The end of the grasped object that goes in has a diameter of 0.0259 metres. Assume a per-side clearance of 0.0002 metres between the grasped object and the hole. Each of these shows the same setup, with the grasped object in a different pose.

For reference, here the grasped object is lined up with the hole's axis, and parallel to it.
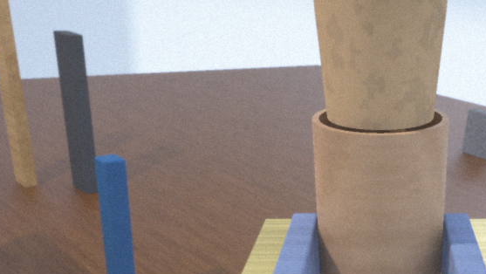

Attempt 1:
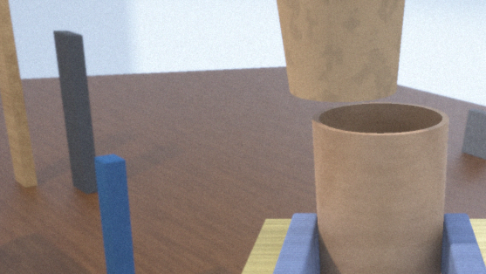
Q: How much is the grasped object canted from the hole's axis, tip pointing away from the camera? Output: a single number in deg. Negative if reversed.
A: +1

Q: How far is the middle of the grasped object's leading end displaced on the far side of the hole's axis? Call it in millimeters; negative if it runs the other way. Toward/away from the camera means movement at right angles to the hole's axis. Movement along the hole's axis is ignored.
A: +2

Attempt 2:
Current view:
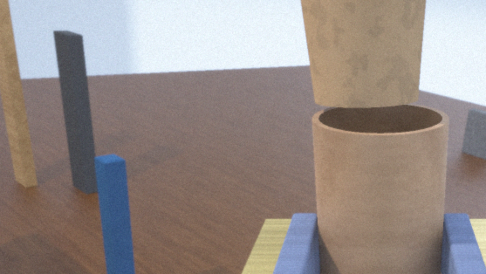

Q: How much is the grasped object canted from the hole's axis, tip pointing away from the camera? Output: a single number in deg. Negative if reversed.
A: -5

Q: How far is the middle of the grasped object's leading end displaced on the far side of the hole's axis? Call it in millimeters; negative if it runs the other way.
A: +5

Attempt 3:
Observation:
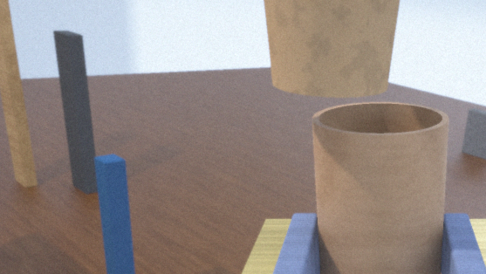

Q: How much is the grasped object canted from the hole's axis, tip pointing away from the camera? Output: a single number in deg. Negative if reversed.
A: 0

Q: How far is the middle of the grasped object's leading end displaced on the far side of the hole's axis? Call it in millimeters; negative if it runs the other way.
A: -5

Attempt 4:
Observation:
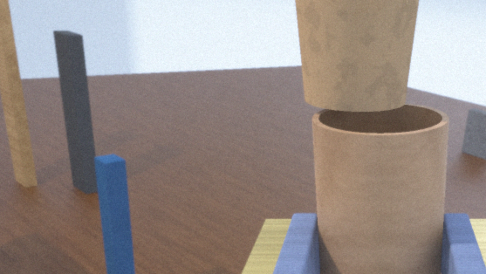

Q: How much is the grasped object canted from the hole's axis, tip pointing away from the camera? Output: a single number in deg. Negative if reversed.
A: -1

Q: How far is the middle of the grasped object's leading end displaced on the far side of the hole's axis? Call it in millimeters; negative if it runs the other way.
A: +9

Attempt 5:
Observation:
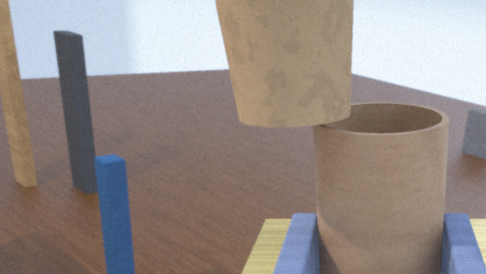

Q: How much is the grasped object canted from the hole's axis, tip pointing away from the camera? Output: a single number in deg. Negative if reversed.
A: -3

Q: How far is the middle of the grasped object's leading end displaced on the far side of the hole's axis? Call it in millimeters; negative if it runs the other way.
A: -3

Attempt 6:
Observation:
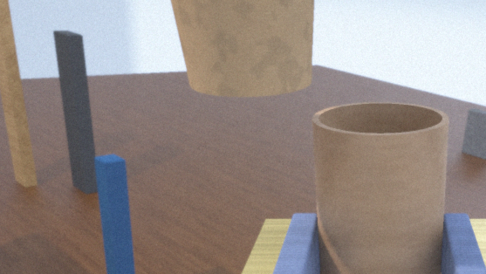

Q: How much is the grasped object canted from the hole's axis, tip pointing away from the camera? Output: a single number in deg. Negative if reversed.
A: +3

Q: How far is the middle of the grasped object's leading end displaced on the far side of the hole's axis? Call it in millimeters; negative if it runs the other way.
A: -7
